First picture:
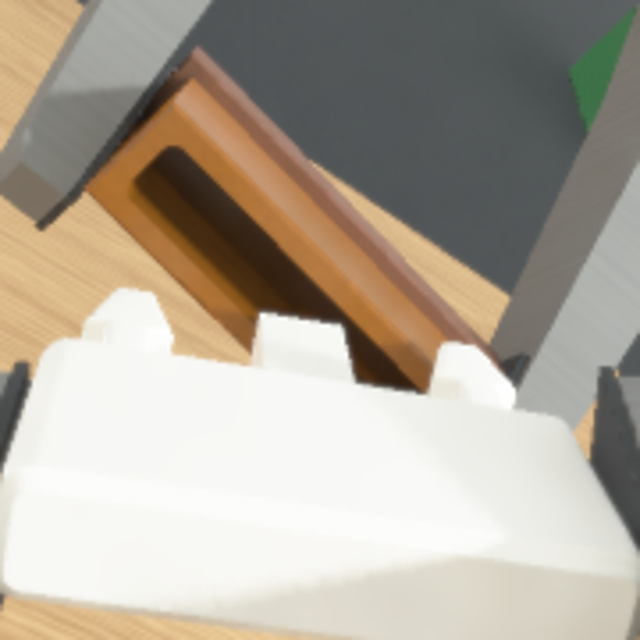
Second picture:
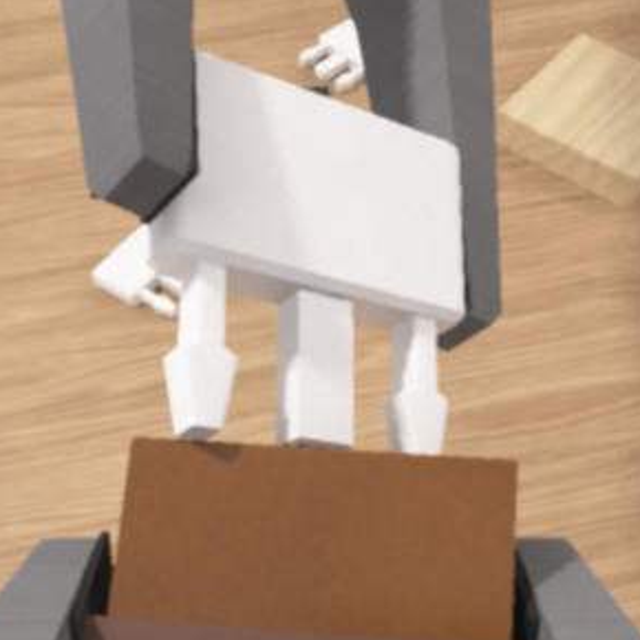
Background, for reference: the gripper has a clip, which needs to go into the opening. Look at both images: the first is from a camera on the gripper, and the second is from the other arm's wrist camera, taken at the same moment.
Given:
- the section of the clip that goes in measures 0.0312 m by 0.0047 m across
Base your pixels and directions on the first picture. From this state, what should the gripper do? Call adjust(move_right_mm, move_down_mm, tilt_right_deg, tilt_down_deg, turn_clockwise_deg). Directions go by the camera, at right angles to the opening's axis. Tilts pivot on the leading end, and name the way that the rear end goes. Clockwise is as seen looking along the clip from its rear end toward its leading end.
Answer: adjust(0.2, -2.1, -3, -4, 35)
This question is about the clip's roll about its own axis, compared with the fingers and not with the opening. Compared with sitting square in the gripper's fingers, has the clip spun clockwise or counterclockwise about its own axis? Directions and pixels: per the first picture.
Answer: clockwise
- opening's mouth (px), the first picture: (297, 316)
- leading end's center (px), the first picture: (294, 346)
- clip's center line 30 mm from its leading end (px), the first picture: (317, 516)
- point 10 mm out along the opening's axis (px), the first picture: (295, 351)
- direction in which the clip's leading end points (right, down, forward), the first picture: [-0.08, -0.29, 0.95]
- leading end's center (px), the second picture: (314, 451)
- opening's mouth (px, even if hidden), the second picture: (325, 460)
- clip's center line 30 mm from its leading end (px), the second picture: (315, 181)
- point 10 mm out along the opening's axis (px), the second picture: (334, 363)
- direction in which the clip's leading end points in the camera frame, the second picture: [0.00, 0.97, -0.24]
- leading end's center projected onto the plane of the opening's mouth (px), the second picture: (313, 463)
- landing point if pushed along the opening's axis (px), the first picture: (295, 342)
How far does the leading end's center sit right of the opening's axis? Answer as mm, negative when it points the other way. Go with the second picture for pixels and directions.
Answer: -1.2
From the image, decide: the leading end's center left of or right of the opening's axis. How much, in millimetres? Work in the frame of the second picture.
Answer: left, 1.2 mm
